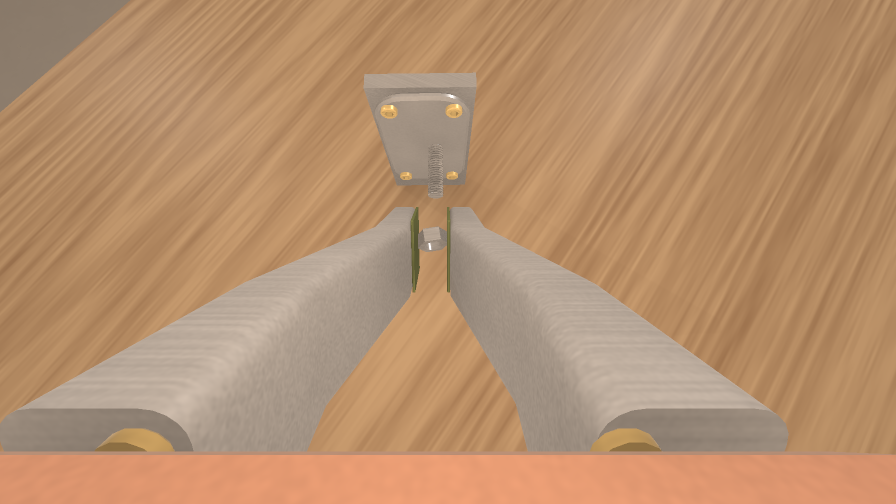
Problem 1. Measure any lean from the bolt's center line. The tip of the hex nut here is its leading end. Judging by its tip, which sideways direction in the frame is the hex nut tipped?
Left
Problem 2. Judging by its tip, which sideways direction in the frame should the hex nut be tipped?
Right
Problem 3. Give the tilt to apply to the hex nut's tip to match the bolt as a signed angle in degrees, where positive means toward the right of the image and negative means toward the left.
+9°
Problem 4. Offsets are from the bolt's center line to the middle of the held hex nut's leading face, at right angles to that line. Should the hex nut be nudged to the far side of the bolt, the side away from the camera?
Yes
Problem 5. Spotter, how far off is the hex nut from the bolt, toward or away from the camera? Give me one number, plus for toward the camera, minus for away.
+2.8 mm
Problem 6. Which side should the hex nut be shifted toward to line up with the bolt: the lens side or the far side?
the far side
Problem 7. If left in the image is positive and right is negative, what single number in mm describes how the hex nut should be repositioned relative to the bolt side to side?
-1.6 mm
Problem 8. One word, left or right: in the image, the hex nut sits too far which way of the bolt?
left
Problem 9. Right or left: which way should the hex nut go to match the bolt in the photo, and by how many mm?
Right, 1.6 mm
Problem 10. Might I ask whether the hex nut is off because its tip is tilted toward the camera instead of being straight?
No
